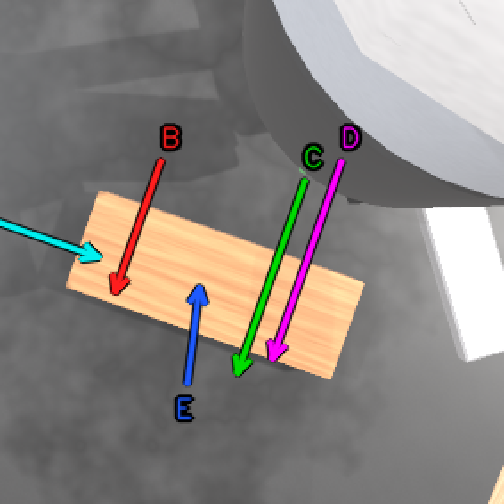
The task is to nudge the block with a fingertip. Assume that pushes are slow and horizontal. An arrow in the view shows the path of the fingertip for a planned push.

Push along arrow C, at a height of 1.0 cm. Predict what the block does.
It slides, and turns clockwise by about 55° (seen from above).
